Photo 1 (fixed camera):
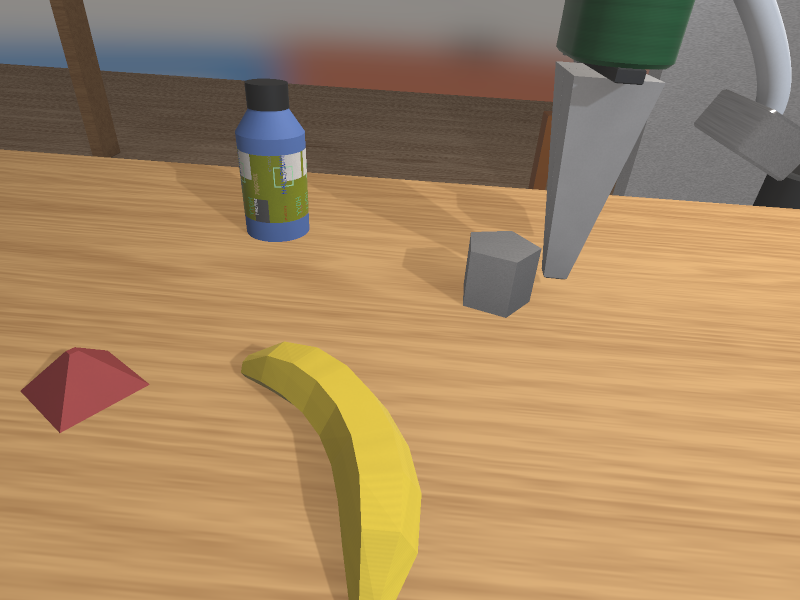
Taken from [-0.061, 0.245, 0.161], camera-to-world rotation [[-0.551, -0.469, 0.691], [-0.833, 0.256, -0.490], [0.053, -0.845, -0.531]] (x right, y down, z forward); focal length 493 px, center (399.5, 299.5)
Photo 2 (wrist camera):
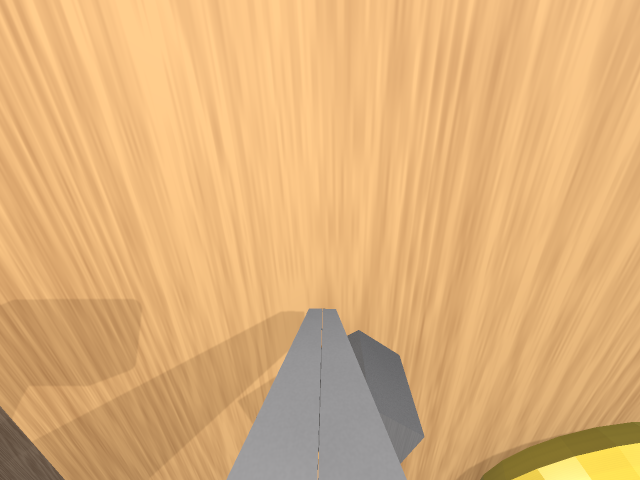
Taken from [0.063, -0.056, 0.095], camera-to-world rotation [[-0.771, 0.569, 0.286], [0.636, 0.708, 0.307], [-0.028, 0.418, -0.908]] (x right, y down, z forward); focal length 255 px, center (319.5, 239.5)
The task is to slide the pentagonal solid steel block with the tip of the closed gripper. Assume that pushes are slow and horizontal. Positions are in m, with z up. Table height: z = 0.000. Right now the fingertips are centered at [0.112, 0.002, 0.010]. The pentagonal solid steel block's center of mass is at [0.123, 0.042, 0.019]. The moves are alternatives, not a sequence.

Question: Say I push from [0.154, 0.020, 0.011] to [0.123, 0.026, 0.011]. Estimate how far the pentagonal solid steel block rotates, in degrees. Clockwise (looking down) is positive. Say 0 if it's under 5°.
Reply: 33

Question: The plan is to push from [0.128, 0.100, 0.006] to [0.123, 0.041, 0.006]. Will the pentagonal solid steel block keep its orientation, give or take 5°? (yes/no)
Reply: yes

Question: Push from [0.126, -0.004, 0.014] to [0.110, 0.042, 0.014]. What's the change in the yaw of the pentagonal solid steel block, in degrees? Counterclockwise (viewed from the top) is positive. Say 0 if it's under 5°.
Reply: -36

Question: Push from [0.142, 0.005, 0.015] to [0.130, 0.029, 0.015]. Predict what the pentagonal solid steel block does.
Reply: It slides along with almost no turn.

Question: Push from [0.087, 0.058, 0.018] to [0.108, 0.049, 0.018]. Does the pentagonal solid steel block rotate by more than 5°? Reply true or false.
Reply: false

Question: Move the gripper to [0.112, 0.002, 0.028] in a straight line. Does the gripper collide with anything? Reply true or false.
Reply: false
